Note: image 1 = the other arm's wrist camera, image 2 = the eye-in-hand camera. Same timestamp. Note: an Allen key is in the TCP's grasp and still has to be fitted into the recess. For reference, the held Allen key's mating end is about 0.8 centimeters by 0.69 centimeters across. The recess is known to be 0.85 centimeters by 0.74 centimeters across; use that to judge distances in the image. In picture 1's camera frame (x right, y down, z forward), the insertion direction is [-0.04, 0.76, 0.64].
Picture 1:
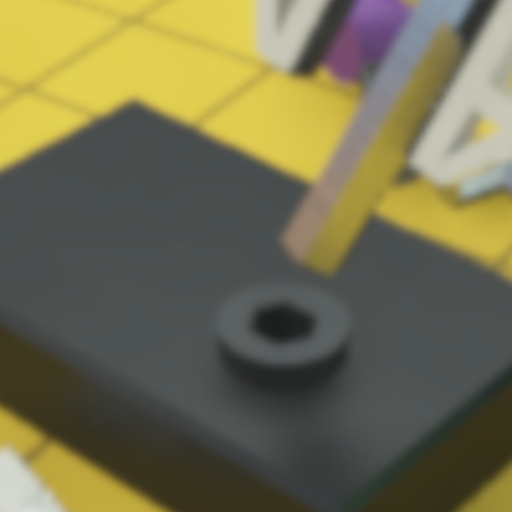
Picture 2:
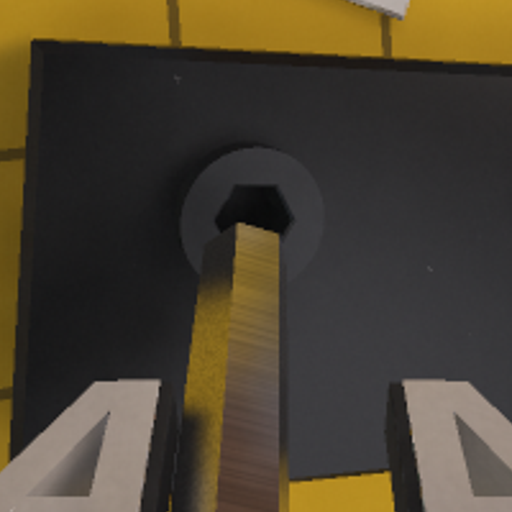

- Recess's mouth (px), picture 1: (283, 322)
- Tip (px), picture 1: (309, 258)
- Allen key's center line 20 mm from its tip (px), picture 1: (396, 109)
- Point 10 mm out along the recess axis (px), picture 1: (284, 252)
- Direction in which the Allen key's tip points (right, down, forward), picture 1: [-0.49, 0.78, 0.39]
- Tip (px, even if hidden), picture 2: (246, 252)
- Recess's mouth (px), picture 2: (254, 221)
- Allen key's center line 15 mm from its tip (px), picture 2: (238, 389)
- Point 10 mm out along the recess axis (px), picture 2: (280, 246)
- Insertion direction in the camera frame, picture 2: [-0.28, -0.03, 0.96]
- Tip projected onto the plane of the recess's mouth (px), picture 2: (222, 224)
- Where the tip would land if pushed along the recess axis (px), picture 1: (307, 332)

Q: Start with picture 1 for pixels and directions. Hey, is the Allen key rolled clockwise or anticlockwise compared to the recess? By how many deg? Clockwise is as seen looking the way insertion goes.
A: 13° clockwise

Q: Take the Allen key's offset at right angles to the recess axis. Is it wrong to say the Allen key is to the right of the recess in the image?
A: No

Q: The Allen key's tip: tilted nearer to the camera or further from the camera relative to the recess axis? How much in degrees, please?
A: 13° nearer

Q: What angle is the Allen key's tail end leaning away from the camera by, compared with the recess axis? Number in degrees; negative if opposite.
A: 13

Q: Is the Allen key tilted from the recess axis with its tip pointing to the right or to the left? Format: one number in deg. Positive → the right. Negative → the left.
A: -27

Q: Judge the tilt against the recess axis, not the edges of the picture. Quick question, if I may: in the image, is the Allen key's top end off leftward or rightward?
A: It is off 27° rightward.

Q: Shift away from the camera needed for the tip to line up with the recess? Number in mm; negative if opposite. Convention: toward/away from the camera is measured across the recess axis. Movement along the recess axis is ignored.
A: 2.0

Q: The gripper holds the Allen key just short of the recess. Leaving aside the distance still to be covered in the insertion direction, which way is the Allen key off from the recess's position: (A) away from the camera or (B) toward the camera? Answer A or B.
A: B
